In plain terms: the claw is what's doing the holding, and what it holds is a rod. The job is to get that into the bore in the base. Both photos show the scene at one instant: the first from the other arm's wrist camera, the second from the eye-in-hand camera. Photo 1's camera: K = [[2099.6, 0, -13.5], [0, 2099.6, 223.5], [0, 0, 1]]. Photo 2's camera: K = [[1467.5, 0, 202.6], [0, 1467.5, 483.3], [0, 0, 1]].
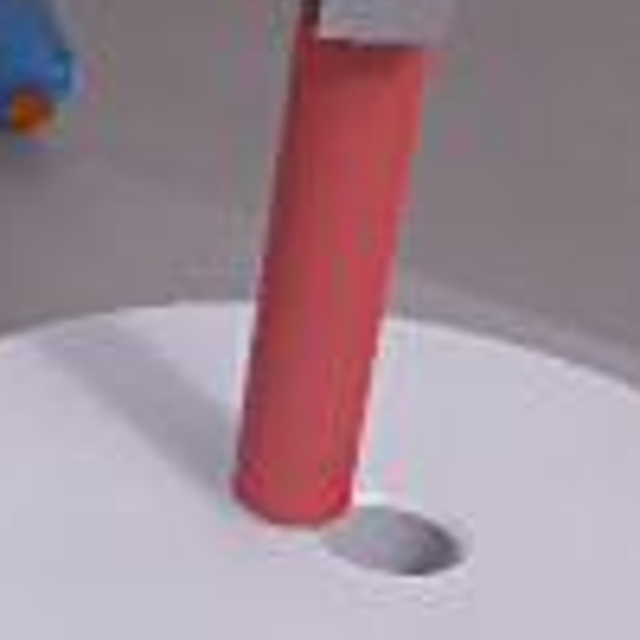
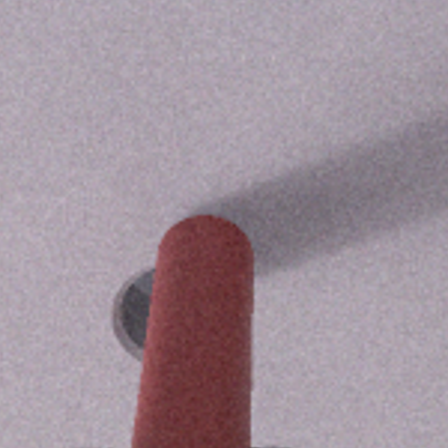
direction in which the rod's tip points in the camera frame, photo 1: [-0.07, 0.89, 0.44]
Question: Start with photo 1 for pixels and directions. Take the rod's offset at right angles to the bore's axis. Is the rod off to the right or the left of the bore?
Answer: It's off to the left.
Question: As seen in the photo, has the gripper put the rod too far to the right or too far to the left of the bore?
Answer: It has put it too far to the left.
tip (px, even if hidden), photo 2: [205, 256]
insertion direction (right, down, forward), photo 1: [-0.06, 0.92, 0.39]
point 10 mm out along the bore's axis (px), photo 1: [401, 461]
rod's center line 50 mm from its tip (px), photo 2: [191, 435]
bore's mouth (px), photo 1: [390, 531]
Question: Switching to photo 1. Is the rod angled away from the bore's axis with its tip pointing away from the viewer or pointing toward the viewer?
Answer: away
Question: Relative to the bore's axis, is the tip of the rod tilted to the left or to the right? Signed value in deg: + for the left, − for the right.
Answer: 1
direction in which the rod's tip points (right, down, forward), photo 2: [0.04, -0.59, 0.81]
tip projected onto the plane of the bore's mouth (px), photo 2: [205, 251]
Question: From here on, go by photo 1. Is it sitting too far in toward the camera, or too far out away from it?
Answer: Too far out away from it
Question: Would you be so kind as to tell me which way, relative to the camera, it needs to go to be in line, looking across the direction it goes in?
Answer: Toward the camera
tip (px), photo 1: [289, 498]
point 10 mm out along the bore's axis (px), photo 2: [173, 349]
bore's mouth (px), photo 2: [173, 317]
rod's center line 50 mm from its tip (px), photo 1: [346, 136]
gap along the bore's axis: 1.6 mm
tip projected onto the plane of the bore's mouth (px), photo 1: [288, 509]
